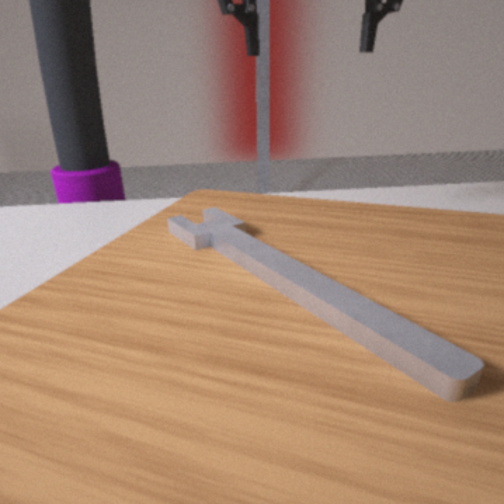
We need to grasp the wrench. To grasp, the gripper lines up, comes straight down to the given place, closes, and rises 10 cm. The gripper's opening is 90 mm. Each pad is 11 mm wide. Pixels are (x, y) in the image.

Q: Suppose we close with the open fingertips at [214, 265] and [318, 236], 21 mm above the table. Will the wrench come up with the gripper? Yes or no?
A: No
